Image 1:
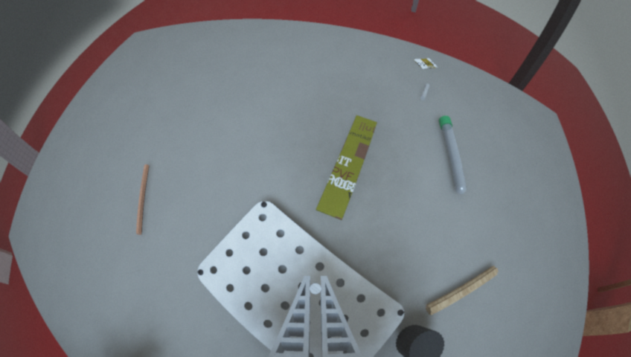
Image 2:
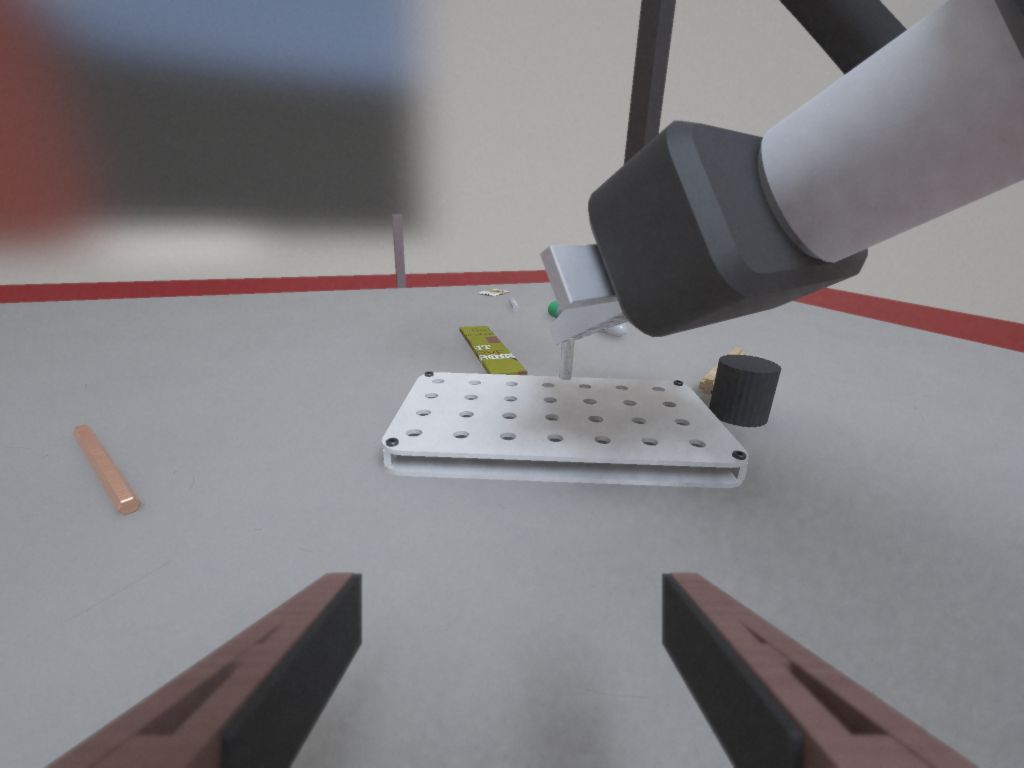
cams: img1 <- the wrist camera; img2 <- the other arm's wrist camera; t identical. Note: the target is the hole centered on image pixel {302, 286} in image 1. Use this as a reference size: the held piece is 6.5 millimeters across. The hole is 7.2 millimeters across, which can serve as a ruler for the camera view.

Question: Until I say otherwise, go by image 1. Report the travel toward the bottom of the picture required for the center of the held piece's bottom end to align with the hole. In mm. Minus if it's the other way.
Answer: 0.0
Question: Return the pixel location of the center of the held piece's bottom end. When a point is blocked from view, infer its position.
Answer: [315, 287]
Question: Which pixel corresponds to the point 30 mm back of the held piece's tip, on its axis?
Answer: [315, 288]
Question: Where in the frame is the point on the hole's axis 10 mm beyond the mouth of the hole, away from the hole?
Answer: [301, 286]
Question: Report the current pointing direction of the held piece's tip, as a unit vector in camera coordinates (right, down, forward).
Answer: [0.00, 0.43, 0.90]
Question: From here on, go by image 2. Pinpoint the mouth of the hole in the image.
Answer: [550, 400]
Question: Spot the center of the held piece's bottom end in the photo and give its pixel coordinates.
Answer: [565, 377]
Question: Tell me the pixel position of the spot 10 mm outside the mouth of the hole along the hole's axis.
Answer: [551, 382]
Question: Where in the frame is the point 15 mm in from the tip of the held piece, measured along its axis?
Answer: [567, 350]
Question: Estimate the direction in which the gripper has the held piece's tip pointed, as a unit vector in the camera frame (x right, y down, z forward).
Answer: [-0.03, 0.93, 0.37]
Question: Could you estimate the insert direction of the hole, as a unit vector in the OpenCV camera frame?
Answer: [-0.03, 0.93, 0.37]
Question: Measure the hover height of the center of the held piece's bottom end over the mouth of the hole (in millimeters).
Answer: 10.2 mm
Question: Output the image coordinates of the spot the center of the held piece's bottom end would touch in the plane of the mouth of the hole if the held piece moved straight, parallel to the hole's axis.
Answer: [563, 395]
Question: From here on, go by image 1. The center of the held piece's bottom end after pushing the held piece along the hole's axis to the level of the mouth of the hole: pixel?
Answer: [315, 286]
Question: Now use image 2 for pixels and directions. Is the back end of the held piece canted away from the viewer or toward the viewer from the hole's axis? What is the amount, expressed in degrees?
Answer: 0°
